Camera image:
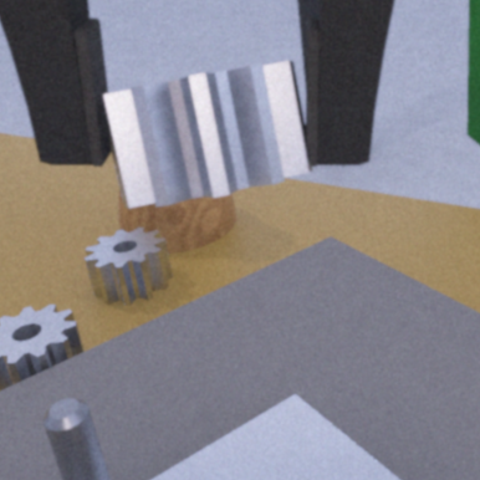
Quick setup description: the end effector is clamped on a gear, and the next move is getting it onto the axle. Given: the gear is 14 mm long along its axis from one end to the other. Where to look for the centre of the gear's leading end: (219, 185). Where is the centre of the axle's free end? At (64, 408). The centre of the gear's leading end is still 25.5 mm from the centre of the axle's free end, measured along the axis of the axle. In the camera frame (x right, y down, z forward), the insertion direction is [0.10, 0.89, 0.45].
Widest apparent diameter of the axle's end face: 32 px
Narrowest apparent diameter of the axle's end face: 18 px
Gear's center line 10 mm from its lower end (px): (203, 110)
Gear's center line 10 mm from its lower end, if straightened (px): (207, 113)
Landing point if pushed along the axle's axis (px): (243, 340)
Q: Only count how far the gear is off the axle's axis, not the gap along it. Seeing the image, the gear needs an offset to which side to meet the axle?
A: The left
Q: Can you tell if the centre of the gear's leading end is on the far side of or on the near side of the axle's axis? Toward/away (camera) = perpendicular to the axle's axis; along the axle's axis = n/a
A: Far side
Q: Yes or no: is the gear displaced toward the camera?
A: No
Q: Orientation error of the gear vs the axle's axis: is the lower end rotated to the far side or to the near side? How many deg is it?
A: 18° to the near side
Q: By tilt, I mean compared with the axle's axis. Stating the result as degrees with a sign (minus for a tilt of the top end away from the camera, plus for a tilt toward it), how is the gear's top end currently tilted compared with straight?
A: -18°
